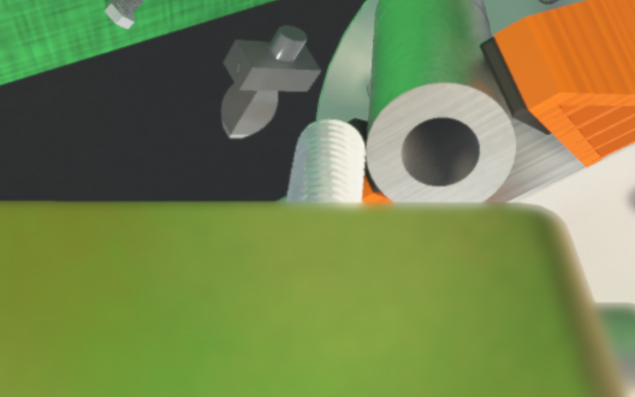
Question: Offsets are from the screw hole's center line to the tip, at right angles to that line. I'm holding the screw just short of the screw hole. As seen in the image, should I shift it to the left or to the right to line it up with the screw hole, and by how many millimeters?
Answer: To the right, 13 mm
